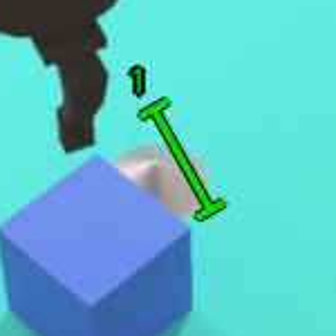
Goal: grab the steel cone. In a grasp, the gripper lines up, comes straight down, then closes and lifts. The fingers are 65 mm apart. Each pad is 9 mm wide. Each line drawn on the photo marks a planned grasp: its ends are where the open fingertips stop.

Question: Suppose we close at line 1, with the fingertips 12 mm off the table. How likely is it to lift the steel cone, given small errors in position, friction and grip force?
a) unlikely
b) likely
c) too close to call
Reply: a
